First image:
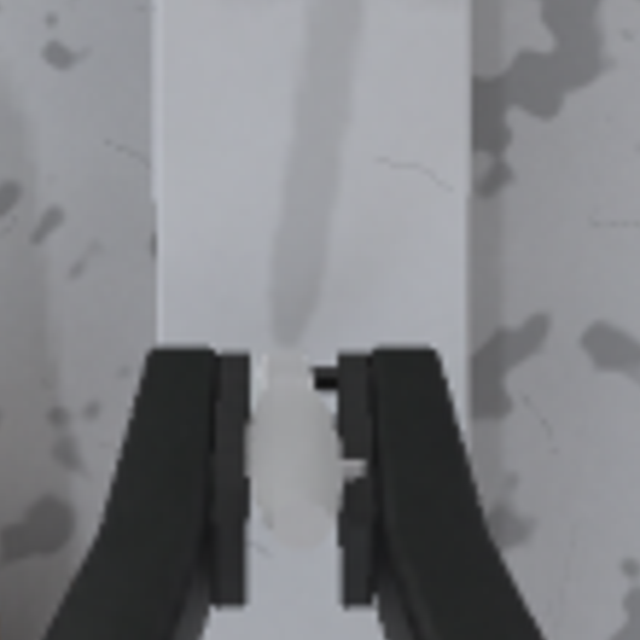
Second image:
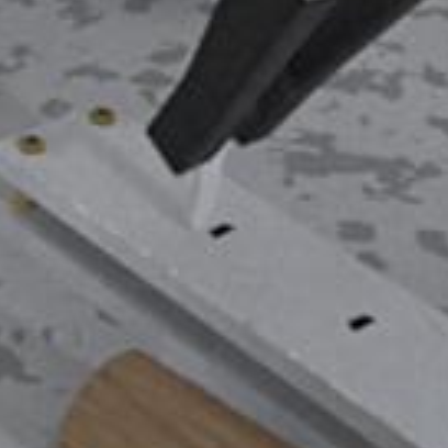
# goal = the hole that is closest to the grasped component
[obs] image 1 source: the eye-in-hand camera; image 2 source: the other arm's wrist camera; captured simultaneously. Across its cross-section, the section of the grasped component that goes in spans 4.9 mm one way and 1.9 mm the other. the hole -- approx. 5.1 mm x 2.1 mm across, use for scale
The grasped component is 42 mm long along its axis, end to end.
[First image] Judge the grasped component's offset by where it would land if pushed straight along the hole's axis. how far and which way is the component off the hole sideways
3.7 mm left
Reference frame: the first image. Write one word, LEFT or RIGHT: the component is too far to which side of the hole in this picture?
LEFT
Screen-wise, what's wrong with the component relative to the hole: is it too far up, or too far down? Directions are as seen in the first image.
It's too far up on the screen.
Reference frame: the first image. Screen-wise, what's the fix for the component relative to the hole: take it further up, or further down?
Take it further down on the screen.
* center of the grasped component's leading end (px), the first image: (283, 355)
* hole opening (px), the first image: (323, 380)
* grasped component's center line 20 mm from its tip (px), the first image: (290, 421)
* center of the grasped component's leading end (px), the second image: (196, 228)
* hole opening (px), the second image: (220, 230)
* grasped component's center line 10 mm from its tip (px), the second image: (206, 178)
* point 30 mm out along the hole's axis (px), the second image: (249, 76)
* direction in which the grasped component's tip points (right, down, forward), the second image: [-0.05, 0.76, 0.64]
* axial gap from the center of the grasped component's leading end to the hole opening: 0.06 cm
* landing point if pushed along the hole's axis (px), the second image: (196, 230)
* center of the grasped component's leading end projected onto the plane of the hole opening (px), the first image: (283, 354)
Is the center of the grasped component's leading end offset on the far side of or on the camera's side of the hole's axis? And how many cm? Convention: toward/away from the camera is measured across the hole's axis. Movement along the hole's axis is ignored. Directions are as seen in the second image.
0.13 cm to the camera's side
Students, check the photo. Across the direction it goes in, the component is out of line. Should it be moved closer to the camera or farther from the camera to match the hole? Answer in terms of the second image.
Farther
